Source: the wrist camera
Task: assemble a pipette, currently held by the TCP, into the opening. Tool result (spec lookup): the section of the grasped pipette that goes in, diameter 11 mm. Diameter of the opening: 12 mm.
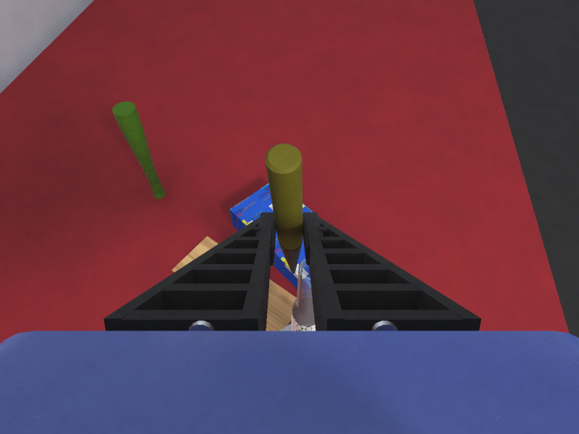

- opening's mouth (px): [311, 267]
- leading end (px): [293, 271]
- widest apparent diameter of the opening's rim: 21 px
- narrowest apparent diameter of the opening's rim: 19 px
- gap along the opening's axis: 0.0 cm
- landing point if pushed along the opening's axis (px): [293, 272]
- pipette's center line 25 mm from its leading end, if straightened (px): [294, 248]
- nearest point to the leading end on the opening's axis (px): [311, 267]
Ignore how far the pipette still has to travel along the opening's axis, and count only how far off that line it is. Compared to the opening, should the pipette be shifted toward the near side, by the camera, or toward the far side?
Toward the far side, 4 mm.
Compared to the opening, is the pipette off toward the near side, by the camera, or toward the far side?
Toward the near side, 4 mm.
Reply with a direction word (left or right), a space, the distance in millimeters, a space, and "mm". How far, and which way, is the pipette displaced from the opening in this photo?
left 10 mm
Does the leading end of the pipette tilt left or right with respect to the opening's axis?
right
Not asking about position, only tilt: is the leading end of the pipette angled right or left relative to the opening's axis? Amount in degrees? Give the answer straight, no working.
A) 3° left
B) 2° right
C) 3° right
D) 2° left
B
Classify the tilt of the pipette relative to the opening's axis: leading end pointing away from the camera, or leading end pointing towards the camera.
away
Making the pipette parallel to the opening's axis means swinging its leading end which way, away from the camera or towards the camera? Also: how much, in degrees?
10° towards
